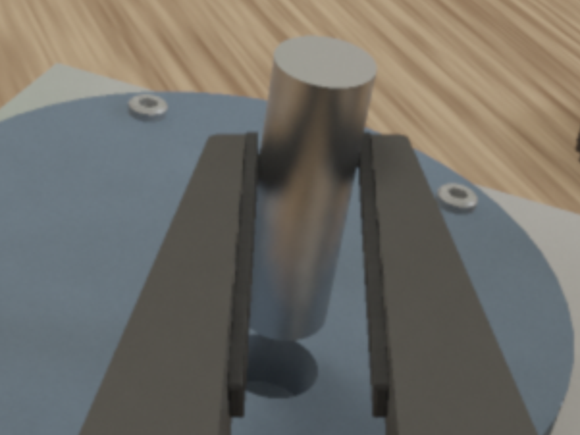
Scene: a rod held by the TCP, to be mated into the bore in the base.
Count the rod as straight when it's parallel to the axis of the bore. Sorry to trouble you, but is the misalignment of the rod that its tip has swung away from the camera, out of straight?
Yes
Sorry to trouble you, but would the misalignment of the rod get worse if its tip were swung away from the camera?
Yes
